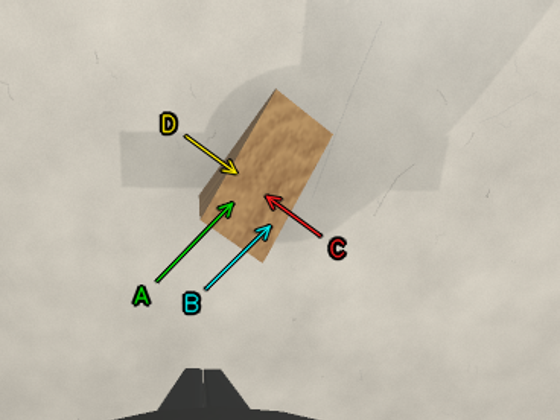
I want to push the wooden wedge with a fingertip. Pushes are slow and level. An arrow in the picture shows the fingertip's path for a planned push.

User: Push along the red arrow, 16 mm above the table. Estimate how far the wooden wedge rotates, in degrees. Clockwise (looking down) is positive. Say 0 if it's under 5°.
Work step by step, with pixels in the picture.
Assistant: The push goes from (320, 235) to (267, 196).
In the picture, it goes mostly left.
The center of mass is at (255, 186).
The push's line passes through the center of mass.
Pushing left, through the center of mass, slides it with almost no turn.
Answer: 0
